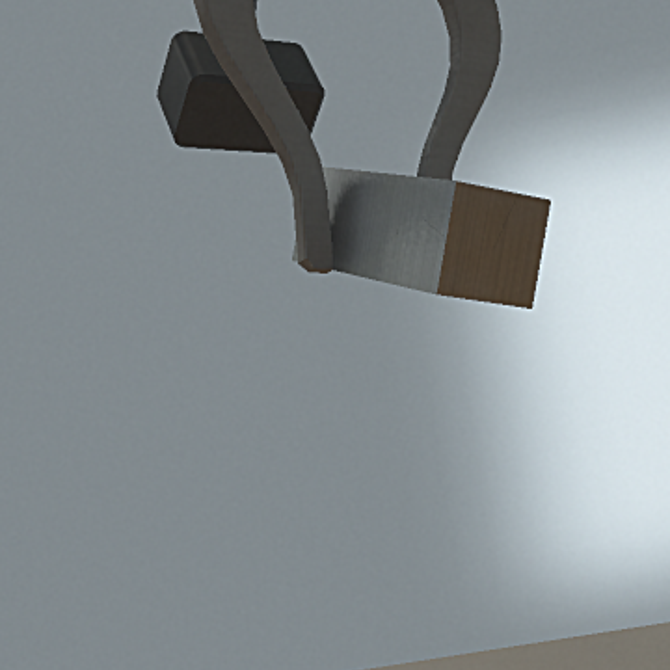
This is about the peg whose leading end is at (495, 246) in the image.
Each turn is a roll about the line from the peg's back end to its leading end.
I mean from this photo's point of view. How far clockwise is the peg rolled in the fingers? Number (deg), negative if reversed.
5.6

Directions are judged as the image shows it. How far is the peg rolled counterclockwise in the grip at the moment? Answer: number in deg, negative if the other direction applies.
-5.6

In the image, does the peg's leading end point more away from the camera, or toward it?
toward

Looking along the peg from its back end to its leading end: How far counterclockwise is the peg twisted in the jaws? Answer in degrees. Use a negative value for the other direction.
5.6

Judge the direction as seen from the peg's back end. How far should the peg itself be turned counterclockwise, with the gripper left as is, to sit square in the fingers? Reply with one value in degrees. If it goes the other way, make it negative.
-5.6
